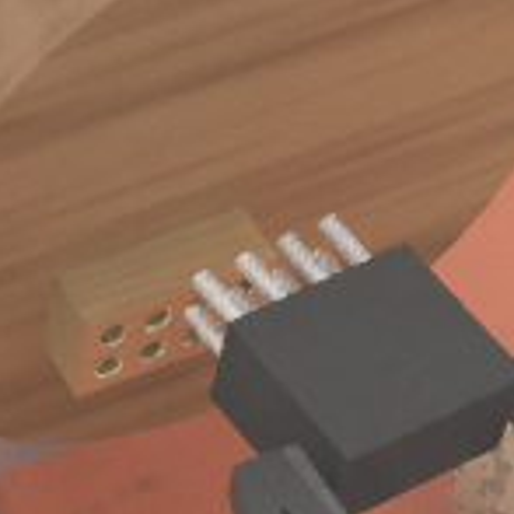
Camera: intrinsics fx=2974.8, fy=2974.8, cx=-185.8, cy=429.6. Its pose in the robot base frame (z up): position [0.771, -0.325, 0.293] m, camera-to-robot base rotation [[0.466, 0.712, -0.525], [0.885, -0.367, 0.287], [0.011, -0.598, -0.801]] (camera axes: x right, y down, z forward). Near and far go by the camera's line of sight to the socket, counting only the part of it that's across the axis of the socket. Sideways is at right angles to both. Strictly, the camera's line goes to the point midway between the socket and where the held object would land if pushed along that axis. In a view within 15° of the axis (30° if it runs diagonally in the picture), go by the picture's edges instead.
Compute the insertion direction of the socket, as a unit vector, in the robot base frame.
[-1.00, 0.05, 0.00]

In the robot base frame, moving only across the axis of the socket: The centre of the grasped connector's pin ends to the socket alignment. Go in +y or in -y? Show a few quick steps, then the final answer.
Move right ≈ -10.2 mm, along [0.04, 0.89, 0.46]
Move away from the camera ≈ 11.0 mm, along [0.02, 0.46, -0.89]
y: -10.2 × 0.89 + 11.0 × 0.46 = -4.0 mm
So: -y

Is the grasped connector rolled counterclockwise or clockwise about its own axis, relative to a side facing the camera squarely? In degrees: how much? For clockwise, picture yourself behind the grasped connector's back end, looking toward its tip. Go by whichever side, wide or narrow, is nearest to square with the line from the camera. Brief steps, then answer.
Across its tip, its midline runs from (190, 297) to (327, 236)
Square to the camera, that would run from (195, 323) to (325, 209)
So it's rolled about 34° clockwise
So: clockwise, 34°

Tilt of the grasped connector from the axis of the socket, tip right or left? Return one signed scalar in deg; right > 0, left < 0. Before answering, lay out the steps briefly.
Tip at (259, 266)
20 mm back along its center line: (384, 407)
If it were straight, that would be at (366, 415)
The difference has a component of 19.5 px right
At about 10.72 px/mm, that's 19.5 / 10.72 = 1.8 mm
Its back end leans asin(1.8 / 20) = 5° that way, so its tip points left
So: -5

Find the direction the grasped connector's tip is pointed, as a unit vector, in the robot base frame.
[-1.00, -0.05, 0.00]

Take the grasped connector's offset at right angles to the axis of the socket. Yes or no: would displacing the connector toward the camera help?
No

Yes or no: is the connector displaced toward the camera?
Yes

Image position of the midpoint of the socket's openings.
(177, 327)

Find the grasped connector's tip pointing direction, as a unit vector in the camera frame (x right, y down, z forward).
[-0.51, -0.69, 0.51]

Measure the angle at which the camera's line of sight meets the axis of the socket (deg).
59°

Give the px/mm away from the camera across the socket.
5.0

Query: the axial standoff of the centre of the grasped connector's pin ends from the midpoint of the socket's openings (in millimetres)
6.2 mm

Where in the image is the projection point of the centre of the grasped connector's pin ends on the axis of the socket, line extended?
(206, 371)

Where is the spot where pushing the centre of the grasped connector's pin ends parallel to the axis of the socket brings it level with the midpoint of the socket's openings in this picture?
(228, 223)
